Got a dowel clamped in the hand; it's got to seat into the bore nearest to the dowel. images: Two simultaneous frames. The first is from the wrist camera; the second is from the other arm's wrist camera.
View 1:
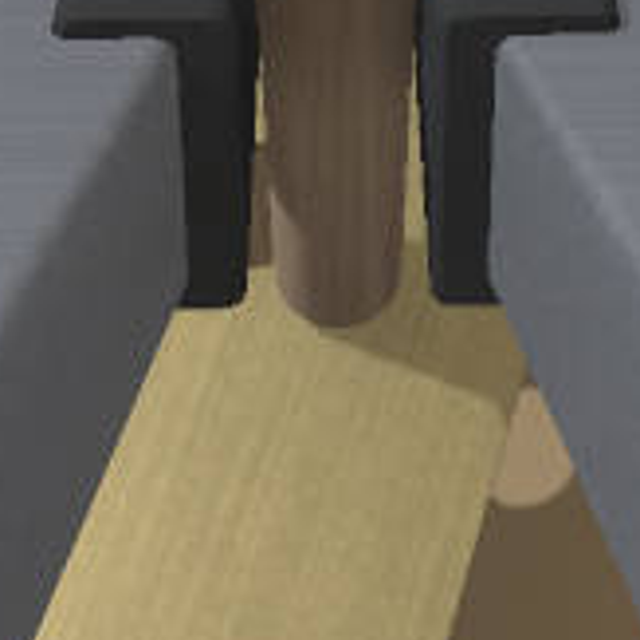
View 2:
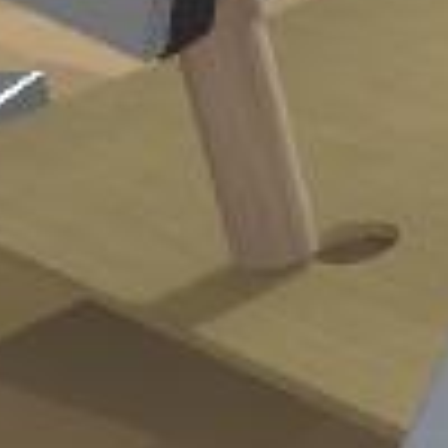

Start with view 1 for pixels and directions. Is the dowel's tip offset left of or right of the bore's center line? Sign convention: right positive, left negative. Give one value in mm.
5.6

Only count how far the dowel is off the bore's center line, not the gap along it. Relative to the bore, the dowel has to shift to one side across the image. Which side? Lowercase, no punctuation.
left
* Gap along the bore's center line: 0.3 mm
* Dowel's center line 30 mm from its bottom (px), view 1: (336,39)
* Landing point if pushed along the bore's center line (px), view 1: (338,276)
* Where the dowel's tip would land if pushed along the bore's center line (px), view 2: (278,263)

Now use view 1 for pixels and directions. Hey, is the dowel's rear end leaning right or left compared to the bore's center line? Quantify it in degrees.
0 degrees
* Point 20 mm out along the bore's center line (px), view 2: (312,63)
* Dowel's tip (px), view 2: (278,260)
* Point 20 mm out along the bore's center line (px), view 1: (240,52)
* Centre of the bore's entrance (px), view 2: (353,241)
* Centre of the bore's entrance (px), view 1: (253,203)
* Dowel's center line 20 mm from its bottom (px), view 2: (231,80)

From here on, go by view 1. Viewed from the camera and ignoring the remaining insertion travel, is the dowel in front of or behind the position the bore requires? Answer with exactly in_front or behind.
in_front

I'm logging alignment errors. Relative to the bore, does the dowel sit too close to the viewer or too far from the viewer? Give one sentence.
It sits too close to the viewer.
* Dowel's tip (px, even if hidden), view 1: (338,274)

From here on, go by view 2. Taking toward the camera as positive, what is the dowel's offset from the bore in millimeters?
1.2 mm

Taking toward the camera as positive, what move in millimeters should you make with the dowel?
-1.2 mm
